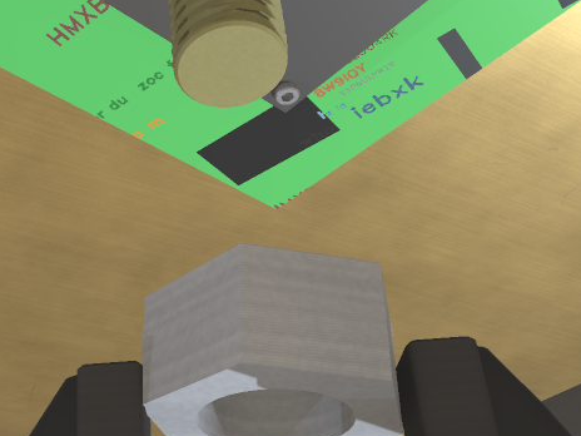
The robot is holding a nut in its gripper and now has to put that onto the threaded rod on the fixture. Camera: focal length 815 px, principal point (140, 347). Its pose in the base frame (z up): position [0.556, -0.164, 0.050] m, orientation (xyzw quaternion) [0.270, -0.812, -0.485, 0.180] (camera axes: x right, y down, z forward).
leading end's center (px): (271, 311)
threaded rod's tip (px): (231, 68)
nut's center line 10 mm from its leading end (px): (273, 390)
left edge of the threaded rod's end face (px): (178, 77)
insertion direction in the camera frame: [-0.03, -0.88, 0.47]
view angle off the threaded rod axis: 44.0°
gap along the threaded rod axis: 38 mm
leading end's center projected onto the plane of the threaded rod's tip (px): (242, 73)
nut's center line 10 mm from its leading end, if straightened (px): (280, 390)
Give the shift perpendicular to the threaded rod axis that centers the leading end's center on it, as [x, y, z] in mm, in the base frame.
[1.8, 0.3, 0.0]
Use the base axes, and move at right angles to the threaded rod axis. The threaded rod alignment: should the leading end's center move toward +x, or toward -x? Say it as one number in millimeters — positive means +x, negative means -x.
2
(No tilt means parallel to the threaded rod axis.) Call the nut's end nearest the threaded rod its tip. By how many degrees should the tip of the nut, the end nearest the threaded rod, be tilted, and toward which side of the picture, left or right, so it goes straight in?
4.5° to the left
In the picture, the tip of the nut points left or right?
right
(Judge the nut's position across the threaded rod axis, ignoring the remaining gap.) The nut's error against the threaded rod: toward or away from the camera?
Away
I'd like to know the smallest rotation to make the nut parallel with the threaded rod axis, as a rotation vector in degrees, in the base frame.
[3, -3, 0]
